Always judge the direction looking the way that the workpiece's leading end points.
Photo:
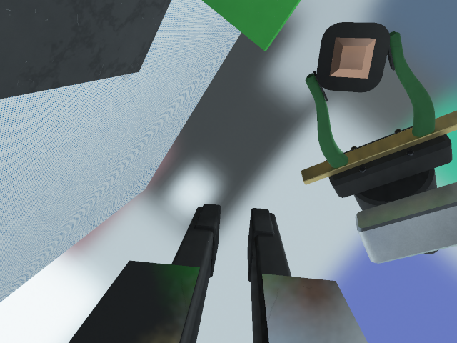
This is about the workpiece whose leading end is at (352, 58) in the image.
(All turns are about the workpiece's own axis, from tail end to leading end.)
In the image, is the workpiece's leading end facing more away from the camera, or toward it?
toward
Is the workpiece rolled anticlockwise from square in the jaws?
yes
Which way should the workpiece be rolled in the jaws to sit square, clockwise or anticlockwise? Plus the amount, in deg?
clockwise, 31 deg
